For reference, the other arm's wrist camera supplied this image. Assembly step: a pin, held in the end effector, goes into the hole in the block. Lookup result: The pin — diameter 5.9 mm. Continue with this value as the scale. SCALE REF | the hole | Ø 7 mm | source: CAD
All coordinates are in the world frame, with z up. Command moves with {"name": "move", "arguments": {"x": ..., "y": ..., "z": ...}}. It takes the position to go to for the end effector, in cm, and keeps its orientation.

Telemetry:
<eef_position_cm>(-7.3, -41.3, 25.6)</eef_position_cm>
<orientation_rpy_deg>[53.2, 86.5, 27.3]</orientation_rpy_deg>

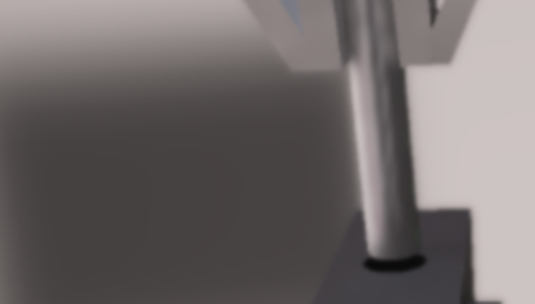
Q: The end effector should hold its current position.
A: {"name": "move", "arguments": {"x": -7.3, "y": -41.3, "z": 25.6}}

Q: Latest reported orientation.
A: [53.2, 86.5, 27.3]
